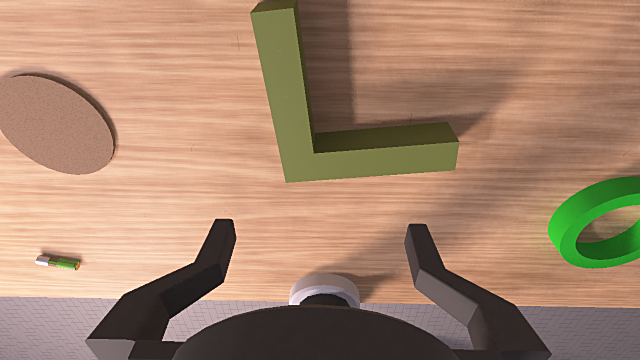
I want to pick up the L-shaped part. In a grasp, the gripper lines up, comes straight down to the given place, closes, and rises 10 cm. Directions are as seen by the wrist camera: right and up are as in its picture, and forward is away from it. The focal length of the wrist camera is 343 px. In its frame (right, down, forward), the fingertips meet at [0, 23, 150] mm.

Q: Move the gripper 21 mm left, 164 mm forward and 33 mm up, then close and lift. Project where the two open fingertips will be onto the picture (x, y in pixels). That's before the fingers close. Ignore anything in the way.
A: [255, 167] and [337, 169]

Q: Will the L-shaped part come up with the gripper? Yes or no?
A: No

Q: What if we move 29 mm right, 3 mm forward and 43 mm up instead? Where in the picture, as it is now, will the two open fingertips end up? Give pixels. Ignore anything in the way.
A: [300, 132] and [468, 136]

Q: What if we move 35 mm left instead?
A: [156, 229] and [326, 234]
